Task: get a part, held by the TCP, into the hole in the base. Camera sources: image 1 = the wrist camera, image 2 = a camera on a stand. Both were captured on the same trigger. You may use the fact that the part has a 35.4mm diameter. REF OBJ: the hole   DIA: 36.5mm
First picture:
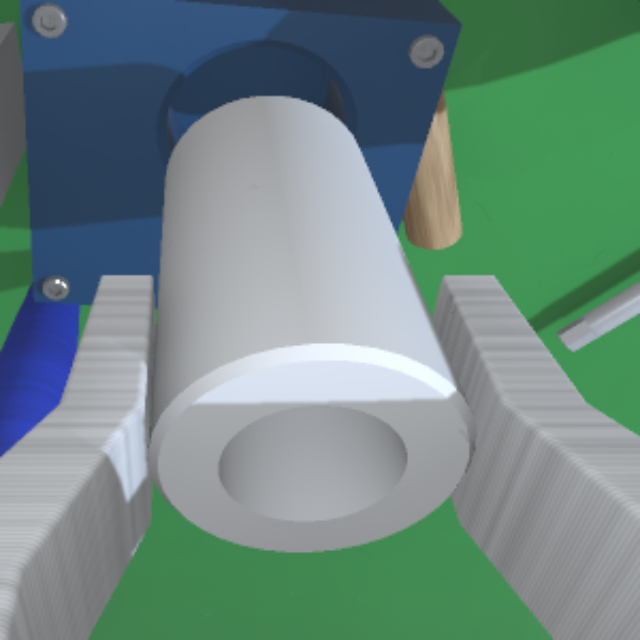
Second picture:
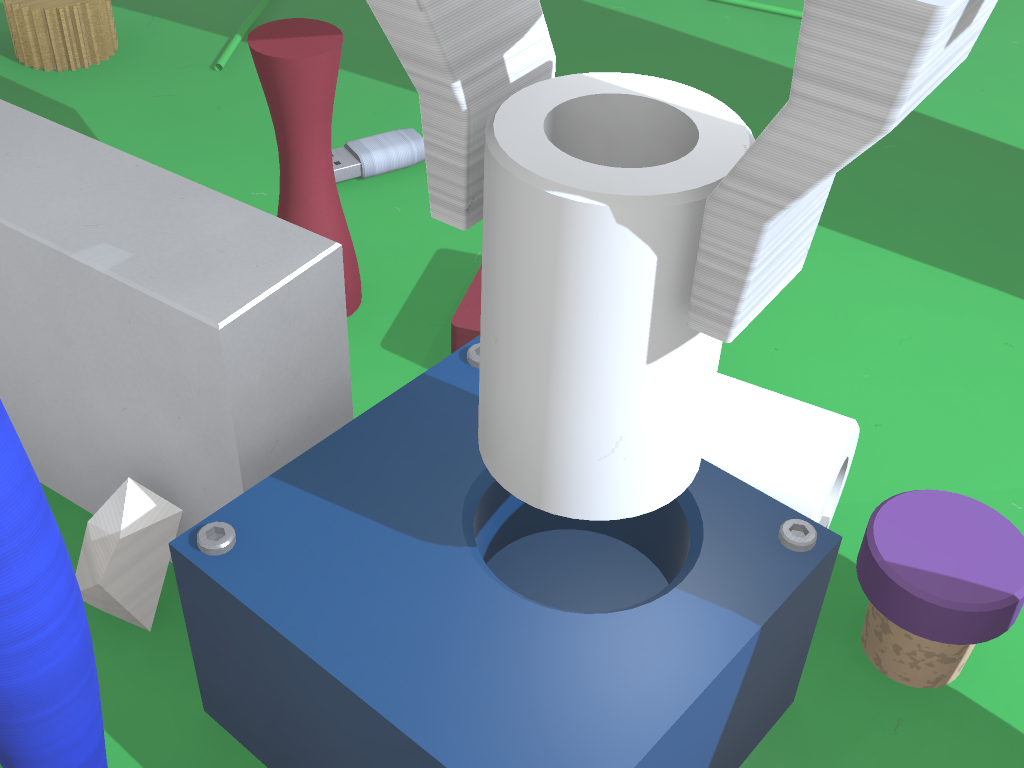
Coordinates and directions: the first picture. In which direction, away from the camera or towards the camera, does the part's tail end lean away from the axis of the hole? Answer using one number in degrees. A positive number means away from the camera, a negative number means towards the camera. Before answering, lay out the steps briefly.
If it were straight, the part would be seen about 34° from end-on
It's seen about 34° from end-on
Its tail end leans 34 - 34 = 0°
So: 0

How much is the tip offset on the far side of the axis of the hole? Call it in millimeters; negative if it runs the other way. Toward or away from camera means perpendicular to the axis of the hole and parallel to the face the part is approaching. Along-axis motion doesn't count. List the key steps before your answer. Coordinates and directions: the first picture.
The first picture: tip at (264, 184), hole at (256, 134)
The second picture: tip at (589, 439), hole at (582, 519)
Let g be the gap along the axis, d the offset away from the first picture's camera, and s the offset to the right in the first picture
s ≈ -0.1 mm
In the first picture it looks 9.1 mm out along the axis: 0.5 g + 0.87 d = 9.1
In the second picture it looks 12.6 mm out along the axis: 0.7 g - 0.68 d - 0.22 s = 12.6
Solving: g = 18.1 mm, d = 0.1 mm
So: 0.1

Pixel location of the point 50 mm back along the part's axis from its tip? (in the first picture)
(305, 430)

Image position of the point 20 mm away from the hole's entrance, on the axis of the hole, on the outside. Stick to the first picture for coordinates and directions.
(265, 190)

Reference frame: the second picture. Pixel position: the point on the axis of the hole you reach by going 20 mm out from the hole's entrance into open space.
(591, 430)

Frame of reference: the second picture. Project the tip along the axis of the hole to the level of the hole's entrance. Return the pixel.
(581, 519)

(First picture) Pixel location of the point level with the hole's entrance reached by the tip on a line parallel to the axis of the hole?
(256, 134)

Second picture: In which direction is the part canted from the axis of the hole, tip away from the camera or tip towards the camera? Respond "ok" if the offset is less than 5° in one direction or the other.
ok
